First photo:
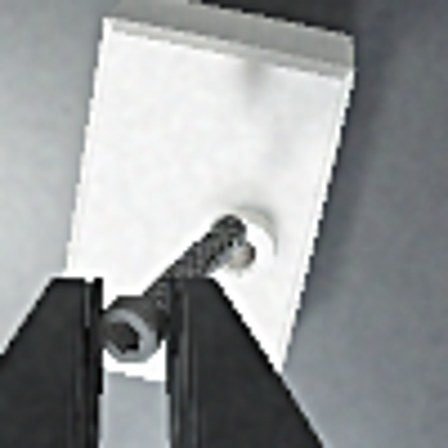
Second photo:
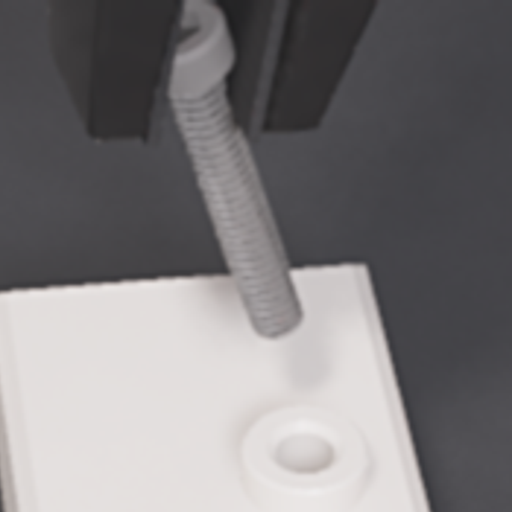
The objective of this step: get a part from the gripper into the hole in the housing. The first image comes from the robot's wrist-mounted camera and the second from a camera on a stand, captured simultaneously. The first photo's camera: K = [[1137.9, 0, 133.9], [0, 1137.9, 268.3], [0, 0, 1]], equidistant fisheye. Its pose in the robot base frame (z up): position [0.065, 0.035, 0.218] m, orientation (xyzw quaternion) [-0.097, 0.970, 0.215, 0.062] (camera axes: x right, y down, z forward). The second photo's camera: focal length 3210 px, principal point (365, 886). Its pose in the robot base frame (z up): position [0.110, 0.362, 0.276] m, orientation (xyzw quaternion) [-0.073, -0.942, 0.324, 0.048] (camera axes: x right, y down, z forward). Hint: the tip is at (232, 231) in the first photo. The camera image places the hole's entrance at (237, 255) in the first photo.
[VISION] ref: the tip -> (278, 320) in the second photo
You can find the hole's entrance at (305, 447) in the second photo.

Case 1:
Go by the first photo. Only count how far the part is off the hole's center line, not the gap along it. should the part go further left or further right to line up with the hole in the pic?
further right
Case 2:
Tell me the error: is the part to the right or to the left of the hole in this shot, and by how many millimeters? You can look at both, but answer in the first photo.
To the left, 1.8 millimeters
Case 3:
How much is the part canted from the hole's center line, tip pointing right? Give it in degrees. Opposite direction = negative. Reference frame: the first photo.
15
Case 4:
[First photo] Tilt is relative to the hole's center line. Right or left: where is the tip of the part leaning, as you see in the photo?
right
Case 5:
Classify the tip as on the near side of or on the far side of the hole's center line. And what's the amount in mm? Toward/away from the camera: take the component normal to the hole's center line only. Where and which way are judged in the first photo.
near side, 8.7 mm
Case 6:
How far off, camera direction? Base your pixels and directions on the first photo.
8.7 mm too close to the camera.
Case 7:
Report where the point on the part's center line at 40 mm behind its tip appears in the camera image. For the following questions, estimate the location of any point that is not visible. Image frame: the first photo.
(129, 331)
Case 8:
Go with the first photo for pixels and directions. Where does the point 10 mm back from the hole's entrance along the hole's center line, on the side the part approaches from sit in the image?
(233, 278)
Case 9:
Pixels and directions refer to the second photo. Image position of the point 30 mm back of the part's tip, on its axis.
(206, 115)
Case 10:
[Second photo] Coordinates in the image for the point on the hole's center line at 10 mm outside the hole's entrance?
(308, 378)
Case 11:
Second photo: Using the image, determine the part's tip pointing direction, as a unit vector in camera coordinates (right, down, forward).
[0.21, 0.54, 0.82]
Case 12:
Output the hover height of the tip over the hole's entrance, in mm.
10.6 mm
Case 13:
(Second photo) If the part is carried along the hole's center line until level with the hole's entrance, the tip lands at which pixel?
(275, 394)
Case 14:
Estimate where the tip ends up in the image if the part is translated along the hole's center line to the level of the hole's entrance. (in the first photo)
(237, 208)
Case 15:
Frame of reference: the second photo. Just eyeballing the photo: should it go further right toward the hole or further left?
It should go further right.
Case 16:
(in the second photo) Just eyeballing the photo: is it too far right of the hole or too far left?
It's too far left.
